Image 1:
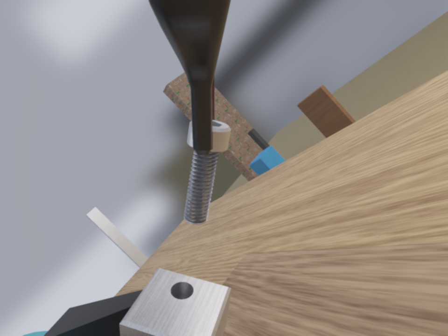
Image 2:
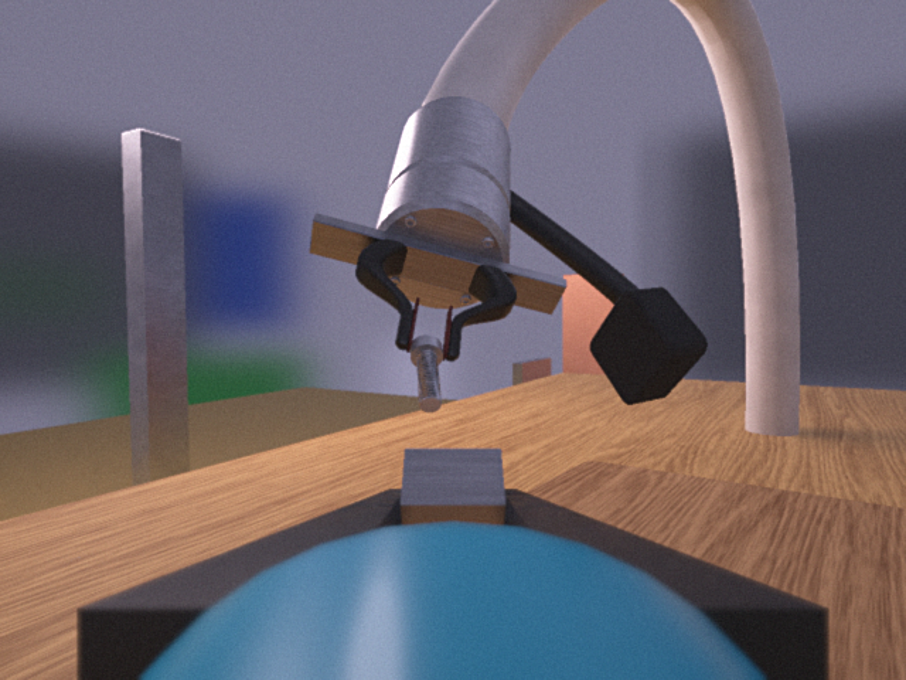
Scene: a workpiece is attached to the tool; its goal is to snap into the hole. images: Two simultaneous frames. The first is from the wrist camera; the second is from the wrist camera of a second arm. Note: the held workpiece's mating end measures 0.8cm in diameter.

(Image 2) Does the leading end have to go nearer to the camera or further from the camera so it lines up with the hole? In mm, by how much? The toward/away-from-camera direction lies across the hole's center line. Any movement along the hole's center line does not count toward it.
nearer, 2.7 mm

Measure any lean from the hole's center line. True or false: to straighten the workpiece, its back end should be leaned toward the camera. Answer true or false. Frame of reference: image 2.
true

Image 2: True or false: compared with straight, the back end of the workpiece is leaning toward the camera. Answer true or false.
false

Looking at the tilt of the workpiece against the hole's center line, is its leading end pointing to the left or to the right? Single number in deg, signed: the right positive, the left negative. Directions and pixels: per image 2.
5

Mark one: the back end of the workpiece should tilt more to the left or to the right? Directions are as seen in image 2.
right
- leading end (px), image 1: (195, 219)
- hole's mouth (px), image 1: (182, 290)
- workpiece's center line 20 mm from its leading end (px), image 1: (204, 163)
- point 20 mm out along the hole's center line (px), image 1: (184, 246)
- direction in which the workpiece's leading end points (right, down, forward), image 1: [-0.17, 0.92, 0.34]
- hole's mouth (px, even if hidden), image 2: (435, 474)
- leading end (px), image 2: (430, 405)
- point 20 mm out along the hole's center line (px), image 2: (436, 423)
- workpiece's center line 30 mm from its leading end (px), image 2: (426, 350)
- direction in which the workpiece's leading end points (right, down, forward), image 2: [0.08, 0.61, -0.79]
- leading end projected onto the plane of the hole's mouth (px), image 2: (427, 479)
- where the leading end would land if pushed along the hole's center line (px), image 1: (191, 287)

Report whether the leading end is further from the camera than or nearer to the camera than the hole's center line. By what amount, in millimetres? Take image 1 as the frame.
further, 1.5 mm

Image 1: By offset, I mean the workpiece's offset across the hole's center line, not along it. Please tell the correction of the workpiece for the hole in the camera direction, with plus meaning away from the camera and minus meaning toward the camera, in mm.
-1.5 mm
